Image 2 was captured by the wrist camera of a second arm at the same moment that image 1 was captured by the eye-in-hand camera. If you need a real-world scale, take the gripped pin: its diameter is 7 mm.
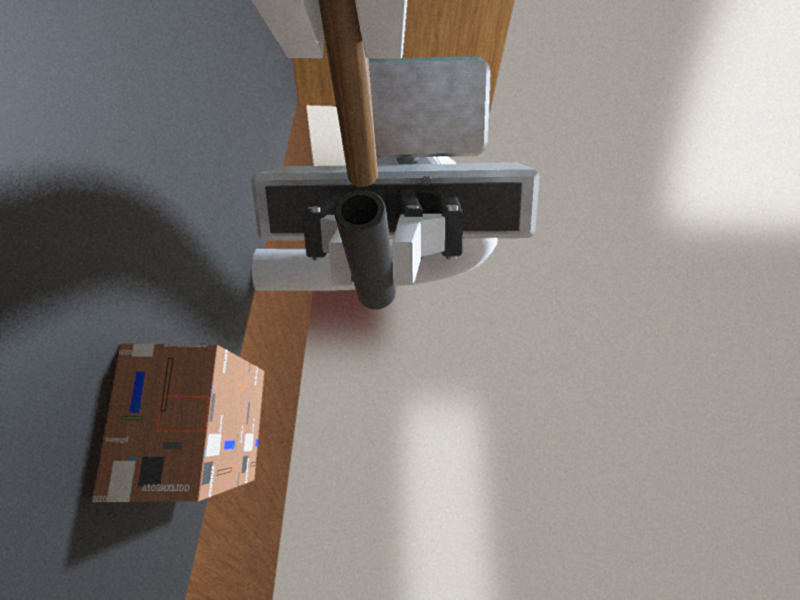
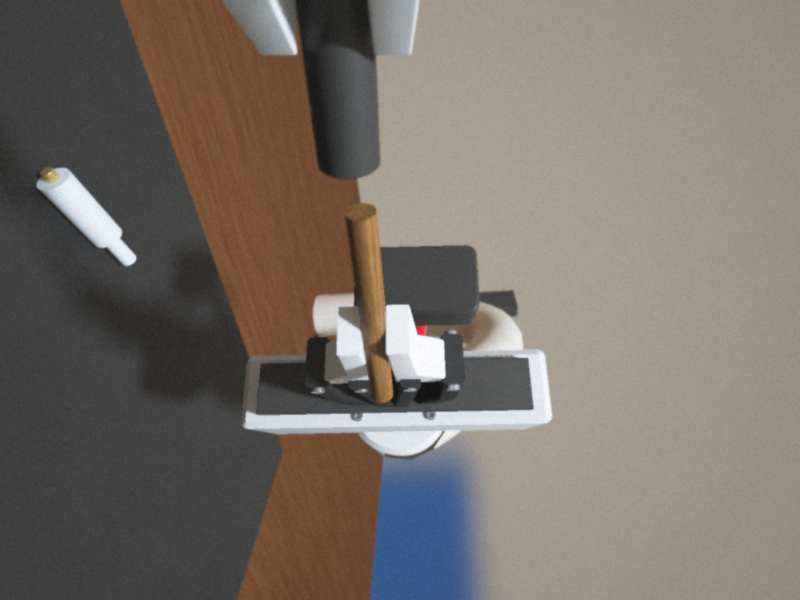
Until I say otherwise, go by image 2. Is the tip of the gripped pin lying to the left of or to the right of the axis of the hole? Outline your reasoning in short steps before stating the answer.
Leading end at [360, 211], hole at [349, 164]
Gap along the axis ≈ 10.0 mm
Pushed straight in, it lands at [357, 169]
Its miss has a component of 7.5 px to the right
Scale that way ≈ 4.89 px/mm
Offset = 7.5 / 4.89 = 1.5 mm
Final answer: Right
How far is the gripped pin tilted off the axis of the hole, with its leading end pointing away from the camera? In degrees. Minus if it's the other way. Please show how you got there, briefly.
Leading end at [360, 211]
50 mm back along its center line: [377, 358]
If it were straight, that would be at [371, 357]
The difference has a component of 1.5 px nearer to the camera
At about 2.7 px/mm, that's 1.5 / 2.7 = 0.6 mm
Its back end leans asin(0.6 / 50) = 1° that way, so its leading end points further from the camera
Final answer: +1
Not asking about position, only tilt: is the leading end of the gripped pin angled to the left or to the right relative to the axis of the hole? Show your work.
Leading end at [360, 211]
50 mm back along its center line: [377, 358]
If it were straight, that would be at [371, 357]
The difference has a component of 5.9 px to the right
At about 3.46 px/mm, that's 5.9 / 3.46 = 1.7 mm
Its back end leans asin(1.7 / 50) = 2° that way, so its leading end points to the left
Final answer: Left
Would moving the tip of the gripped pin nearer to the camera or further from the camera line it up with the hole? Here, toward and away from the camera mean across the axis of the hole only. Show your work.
Image 2: leading end at [360, 211], hole at [349, 164]
Image 1: leading end at [362, 174], hole at [359, 209]
Let g be the gap along the axis, d the offset away from image 2's camera, and s the offset to the right in image 2
s ≈ 1.5 mm
In image 2 it looks 10.0 mm out along the axis: 0.89 g - 0.46 d = 10.0
In image 1 it looks 7.6 mm out along the axis: 0.62 g - 0.74 d - 0.26 s = 7.6
Solving: g = 10.0 mm, d = -2.4 mm
Final answer: Further
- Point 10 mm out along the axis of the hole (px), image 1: [354, 182]
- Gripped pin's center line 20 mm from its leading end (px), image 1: [353, 103]
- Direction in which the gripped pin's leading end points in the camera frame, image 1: [0.01, 0.47, 0.88]
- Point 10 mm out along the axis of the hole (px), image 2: [353, 205]
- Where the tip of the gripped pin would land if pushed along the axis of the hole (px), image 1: [367, 202]
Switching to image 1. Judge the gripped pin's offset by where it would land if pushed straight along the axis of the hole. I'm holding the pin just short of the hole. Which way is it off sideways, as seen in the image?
Right.
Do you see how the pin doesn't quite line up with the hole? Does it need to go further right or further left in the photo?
It needs to go further left.
